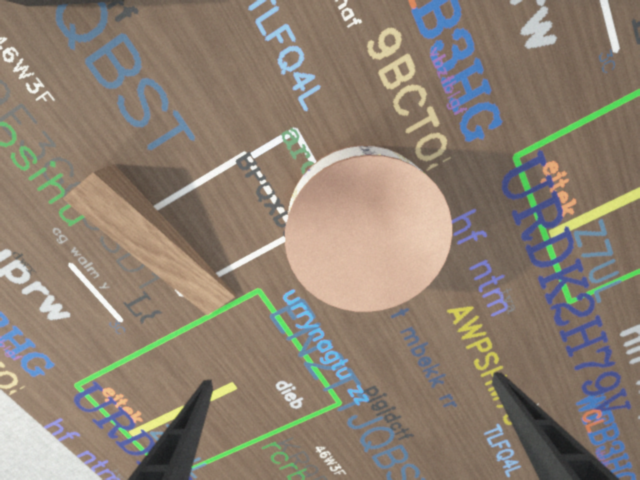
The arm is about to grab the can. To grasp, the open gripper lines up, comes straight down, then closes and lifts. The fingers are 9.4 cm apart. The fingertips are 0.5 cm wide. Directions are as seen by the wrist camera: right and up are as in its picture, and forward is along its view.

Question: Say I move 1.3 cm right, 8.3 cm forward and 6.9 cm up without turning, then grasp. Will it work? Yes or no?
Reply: Yes

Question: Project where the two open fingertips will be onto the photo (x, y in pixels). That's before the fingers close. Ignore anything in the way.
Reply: (278, 203) and (450, 199)

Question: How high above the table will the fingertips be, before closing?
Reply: 1.3 cm
